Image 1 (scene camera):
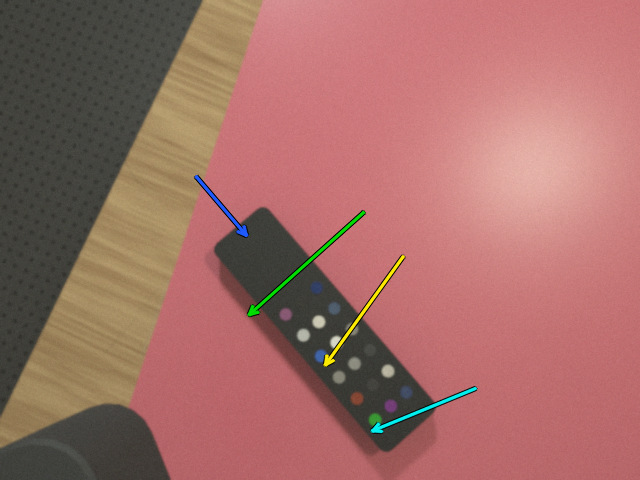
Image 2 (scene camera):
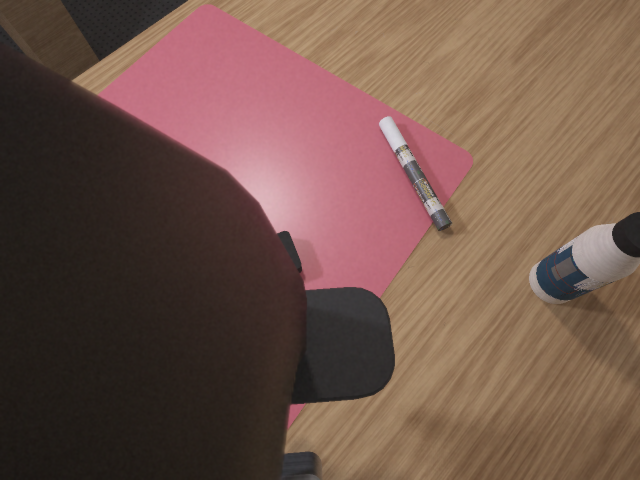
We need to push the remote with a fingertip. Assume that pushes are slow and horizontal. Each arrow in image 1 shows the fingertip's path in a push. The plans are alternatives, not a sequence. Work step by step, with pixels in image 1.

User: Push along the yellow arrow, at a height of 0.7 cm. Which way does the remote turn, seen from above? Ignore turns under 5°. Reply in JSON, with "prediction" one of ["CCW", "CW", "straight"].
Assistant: Center of mass: (323, 326)
Path: (403, 256) to (325, 364)
Looking along the push, its line passes 1.5 cm left of the center of mass.
Pushing on the left turns it clockwise.
Answer: {"prediction": "CW"}

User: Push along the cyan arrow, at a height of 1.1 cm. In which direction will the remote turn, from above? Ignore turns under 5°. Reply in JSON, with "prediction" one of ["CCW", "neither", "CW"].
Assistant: Center of mass: (323, 326)
Path: (475, 388) to (372, 430)
Looking along the push, its line passes 6.7 cm left of the center of mass.
Pushing on the left turns it clockwise.
Answer: {"prediction": "CW"}
